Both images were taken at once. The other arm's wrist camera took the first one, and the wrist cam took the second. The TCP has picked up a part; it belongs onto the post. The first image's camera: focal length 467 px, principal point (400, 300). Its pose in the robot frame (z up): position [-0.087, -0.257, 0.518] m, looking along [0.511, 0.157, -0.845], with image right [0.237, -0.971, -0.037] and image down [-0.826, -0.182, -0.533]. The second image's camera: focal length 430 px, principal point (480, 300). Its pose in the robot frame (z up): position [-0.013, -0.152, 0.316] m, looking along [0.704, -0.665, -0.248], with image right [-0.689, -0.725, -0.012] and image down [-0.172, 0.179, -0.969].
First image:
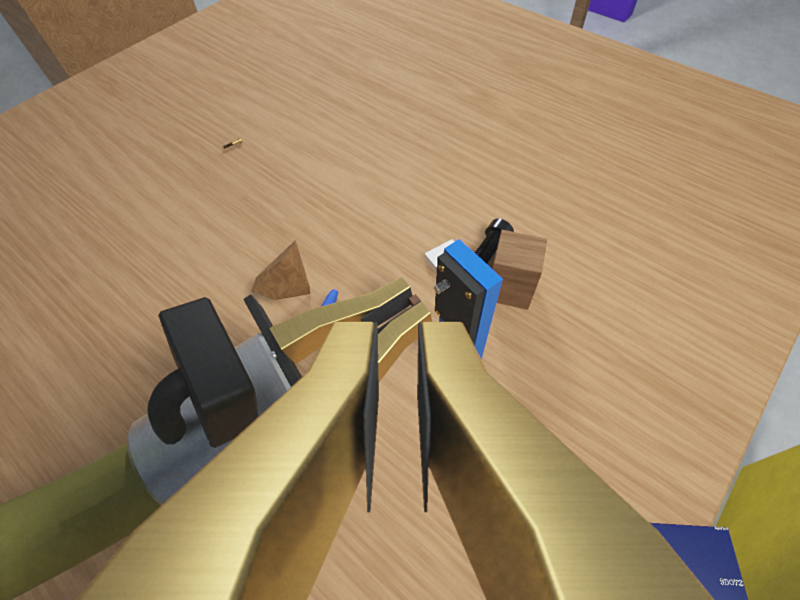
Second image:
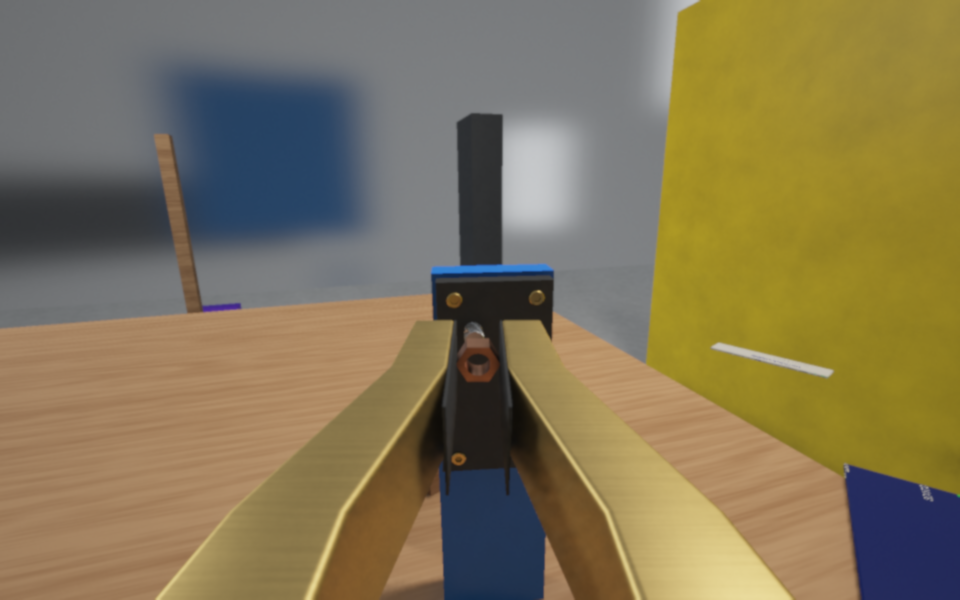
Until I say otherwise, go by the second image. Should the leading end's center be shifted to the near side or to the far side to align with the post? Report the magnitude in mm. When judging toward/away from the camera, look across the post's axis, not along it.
far side, 1.1 mm
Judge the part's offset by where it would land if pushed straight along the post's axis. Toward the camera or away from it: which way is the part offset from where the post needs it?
Toward
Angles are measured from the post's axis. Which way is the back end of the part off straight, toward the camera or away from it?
Away from the camera, by 7°.
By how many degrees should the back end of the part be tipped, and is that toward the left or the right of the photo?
5°, toward the right.
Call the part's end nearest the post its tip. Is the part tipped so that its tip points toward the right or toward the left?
Its tip points toward the right.
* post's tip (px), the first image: (436, 290)
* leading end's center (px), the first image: (419, 300)
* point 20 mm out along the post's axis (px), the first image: (411, 306)
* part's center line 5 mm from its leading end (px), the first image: (412, 305)
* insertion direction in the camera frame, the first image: [0.80, -0.52, 0.30]
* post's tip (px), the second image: (474, 340)
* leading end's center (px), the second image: (478, 354)
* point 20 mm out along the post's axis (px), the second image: (479, 368)
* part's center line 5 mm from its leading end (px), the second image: (478, 364)
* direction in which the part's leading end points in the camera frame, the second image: [0.00, -0.37, 0.93]
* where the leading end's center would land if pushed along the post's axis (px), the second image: (474, 337)
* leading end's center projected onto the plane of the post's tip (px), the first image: (436, 289)
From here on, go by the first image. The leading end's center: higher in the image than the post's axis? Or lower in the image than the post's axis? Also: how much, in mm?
higher, 0.5 mm
